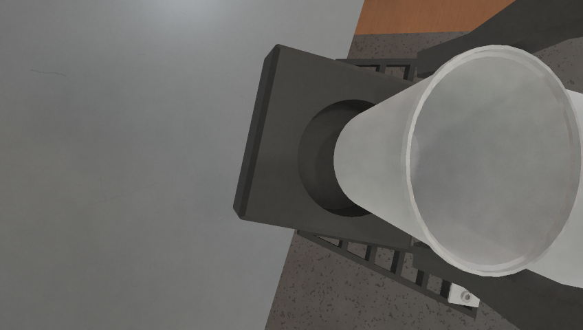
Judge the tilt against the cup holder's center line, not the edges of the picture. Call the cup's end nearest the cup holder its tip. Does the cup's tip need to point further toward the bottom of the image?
No
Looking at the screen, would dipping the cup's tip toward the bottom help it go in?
No
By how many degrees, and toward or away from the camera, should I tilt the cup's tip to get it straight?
7 degrees, away from the camera.
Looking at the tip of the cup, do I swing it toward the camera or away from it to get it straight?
Away
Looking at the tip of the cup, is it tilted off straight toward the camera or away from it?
Toward
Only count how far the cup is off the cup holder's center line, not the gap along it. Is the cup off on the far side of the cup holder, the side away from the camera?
Yes
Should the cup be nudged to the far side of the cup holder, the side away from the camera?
No
